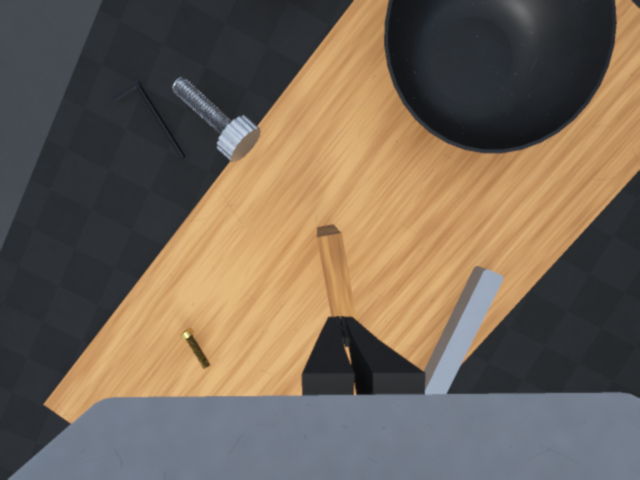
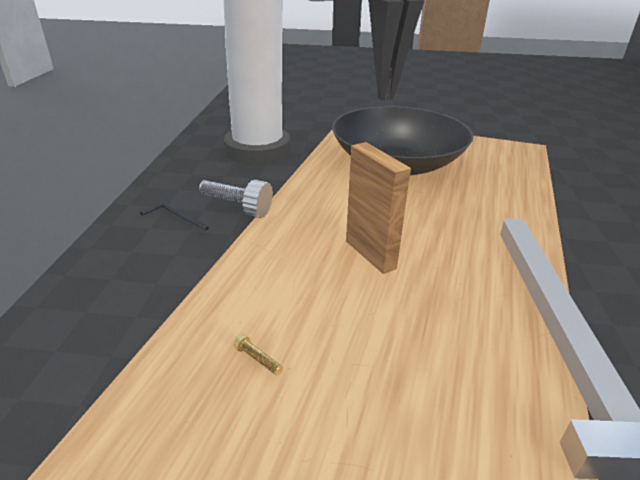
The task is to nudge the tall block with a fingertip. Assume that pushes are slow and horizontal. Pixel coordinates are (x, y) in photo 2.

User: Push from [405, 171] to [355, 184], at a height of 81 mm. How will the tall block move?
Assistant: It starts to tip over.
